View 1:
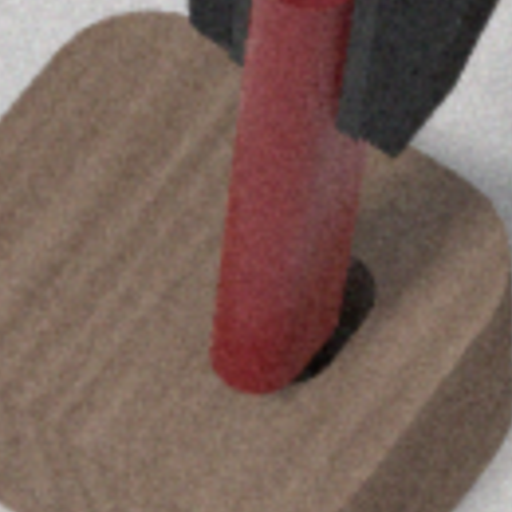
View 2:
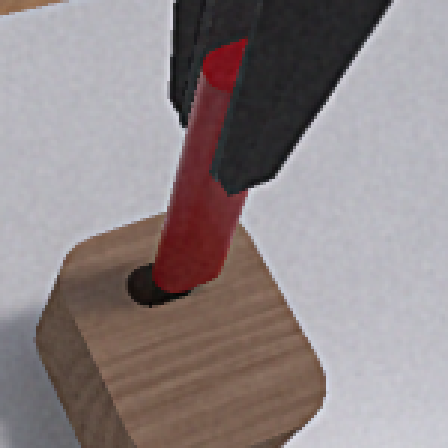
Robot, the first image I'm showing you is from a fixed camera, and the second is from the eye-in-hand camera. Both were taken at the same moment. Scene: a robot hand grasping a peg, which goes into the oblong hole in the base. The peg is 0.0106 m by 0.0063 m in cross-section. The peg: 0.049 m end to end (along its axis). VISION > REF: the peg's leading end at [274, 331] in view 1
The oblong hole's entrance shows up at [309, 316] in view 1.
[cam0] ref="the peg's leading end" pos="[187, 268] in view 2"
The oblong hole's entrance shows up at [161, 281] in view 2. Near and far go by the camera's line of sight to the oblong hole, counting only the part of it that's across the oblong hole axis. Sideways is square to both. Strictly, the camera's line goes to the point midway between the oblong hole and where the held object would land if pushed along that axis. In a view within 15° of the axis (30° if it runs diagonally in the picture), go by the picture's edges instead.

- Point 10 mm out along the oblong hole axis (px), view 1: [301, 250]
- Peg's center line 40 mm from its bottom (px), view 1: [320, 21]
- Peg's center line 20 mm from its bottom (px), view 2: [208, 197]
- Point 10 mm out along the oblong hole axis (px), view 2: [179, 252]
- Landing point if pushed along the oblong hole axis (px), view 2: [182, 276]
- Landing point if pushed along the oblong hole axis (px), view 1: [277, 350]
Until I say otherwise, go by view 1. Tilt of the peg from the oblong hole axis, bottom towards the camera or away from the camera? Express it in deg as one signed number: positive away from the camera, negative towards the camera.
-1
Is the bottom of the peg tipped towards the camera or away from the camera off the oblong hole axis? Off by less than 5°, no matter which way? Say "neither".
neither
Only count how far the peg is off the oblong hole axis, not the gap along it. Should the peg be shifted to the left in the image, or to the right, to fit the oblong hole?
It should be shifted to the right.
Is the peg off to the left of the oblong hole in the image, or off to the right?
It's off to the left.
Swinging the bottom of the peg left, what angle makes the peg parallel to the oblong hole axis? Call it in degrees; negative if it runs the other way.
-7
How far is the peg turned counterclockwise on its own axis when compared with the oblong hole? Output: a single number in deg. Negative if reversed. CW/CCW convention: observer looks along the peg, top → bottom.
0
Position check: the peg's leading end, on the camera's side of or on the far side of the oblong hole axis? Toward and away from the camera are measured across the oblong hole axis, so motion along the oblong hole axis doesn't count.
Camera's side
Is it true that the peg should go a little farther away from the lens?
Yes
